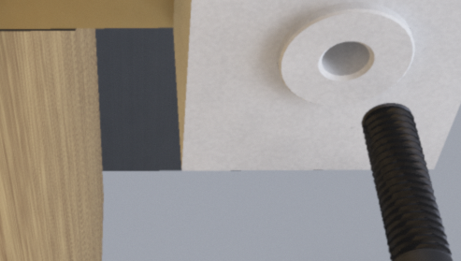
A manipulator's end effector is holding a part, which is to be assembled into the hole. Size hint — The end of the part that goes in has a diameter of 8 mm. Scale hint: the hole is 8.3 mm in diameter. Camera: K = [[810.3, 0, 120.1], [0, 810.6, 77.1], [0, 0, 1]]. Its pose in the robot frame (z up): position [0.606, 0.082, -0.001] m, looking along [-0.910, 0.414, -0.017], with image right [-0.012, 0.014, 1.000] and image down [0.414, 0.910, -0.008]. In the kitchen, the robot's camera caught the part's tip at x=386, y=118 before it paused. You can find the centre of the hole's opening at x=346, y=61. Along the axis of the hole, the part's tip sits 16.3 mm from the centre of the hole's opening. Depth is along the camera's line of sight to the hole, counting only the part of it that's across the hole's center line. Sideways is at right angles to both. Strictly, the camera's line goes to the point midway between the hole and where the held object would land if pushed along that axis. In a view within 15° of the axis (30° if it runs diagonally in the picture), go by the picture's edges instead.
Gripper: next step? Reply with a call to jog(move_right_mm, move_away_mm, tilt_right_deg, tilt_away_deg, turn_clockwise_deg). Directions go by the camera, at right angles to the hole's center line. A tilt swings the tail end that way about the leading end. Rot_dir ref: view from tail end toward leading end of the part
jog(-3.6, 1.9, 2, 1, 0)

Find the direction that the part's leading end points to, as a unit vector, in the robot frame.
[-0.94, -0.35, 0.04]

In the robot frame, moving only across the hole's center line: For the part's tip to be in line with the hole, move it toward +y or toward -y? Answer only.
+y

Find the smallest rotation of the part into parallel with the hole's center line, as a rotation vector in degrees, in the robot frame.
[1, -2, 0]

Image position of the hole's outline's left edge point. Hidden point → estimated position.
x=322, y=68

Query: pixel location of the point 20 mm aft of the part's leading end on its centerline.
x=412, y=224

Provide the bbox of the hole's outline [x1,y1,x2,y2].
[322, 44, 370, 78]

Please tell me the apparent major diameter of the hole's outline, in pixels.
49 px

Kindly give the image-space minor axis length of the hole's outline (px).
33 px

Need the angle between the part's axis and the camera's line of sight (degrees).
49°

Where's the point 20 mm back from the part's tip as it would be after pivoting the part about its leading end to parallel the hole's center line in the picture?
x=419, y=224

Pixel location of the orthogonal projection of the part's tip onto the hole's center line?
x=365, y=131

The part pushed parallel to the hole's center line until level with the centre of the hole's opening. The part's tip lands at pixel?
x=365, y=48
